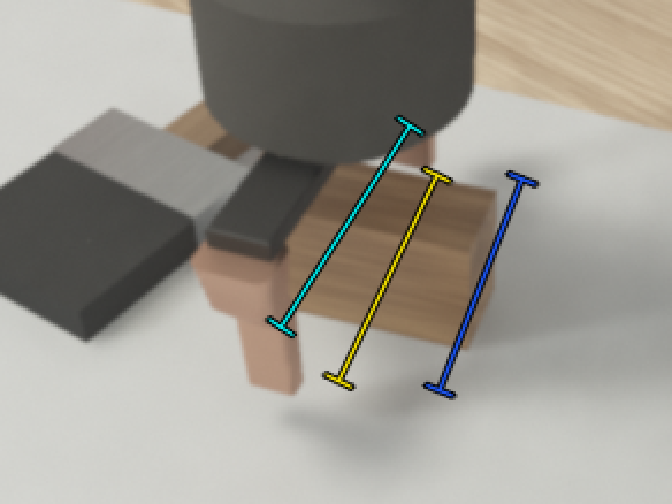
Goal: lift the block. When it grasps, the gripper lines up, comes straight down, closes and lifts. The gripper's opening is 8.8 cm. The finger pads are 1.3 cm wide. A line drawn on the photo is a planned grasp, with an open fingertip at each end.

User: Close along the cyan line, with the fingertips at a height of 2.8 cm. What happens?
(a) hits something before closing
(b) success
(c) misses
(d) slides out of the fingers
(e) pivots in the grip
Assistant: b
